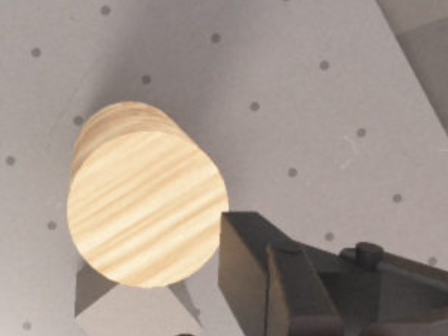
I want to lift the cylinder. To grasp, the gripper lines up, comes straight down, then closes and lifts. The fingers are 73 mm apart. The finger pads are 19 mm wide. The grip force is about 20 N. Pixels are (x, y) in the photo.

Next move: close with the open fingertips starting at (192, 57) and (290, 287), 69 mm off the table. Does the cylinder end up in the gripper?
No.
